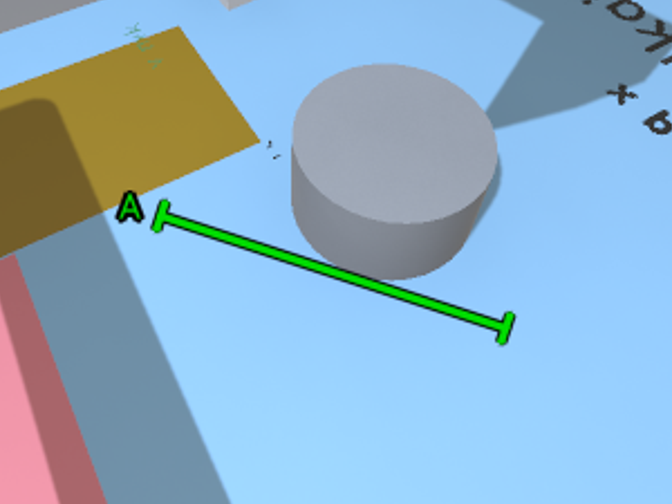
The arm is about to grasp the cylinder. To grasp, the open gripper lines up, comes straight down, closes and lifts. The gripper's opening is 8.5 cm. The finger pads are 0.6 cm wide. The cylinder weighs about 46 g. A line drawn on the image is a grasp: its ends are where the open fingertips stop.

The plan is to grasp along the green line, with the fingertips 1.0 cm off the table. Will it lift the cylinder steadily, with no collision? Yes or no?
No
